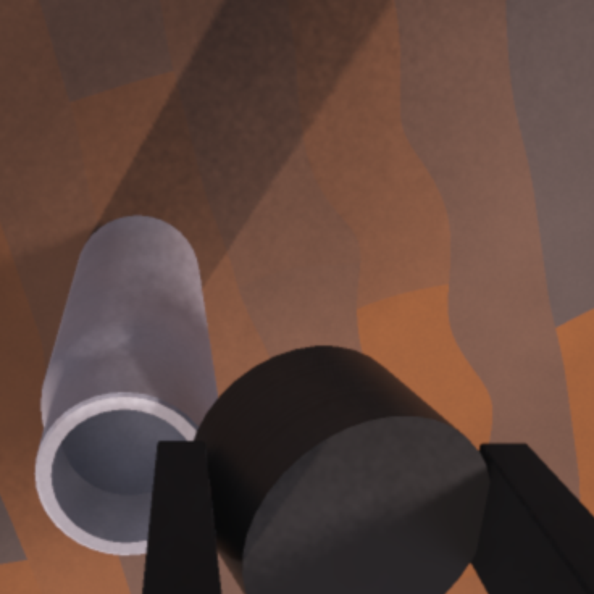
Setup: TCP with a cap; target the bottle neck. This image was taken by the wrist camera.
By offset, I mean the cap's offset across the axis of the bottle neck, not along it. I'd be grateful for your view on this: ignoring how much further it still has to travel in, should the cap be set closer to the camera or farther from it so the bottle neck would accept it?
farther
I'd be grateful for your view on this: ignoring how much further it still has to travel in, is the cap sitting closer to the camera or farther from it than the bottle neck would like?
closer
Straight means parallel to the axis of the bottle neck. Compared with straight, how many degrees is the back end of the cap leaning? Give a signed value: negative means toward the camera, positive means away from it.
+8°
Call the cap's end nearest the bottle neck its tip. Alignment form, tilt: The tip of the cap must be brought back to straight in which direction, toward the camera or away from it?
The tip must be brought back 8° away from the camera.
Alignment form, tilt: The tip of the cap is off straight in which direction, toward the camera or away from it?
The tip is off straight by 8° toward the camera.
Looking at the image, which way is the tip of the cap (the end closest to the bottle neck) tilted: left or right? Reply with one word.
left
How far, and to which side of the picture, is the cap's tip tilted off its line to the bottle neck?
16° to the left
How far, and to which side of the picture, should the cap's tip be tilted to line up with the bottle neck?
16° to the right
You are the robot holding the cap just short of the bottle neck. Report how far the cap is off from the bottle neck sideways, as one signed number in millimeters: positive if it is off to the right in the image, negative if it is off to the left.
+25.6 mm
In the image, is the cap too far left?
No
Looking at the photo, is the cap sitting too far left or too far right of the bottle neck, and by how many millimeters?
Too far right, 25.6 mm
